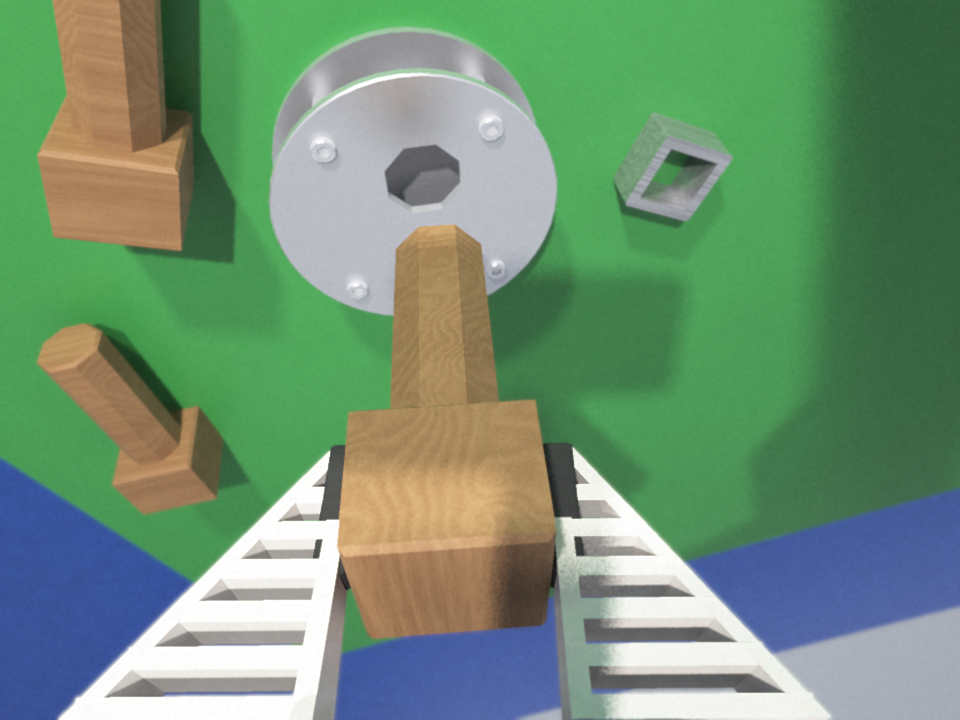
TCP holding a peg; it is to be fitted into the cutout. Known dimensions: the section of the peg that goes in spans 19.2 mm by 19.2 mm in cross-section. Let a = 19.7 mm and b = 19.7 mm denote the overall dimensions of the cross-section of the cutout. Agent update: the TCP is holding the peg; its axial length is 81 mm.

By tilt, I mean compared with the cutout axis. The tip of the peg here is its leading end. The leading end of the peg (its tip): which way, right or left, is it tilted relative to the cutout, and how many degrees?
Right, 5.5°
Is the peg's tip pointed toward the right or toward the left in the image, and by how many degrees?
Toward the right, 5.5°
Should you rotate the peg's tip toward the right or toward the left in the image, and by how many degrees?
Toward the left, 5.5°
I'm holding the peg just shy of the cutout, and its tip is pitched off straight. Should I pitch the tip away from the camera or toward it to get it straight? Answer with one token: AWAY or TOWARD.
TOWARD
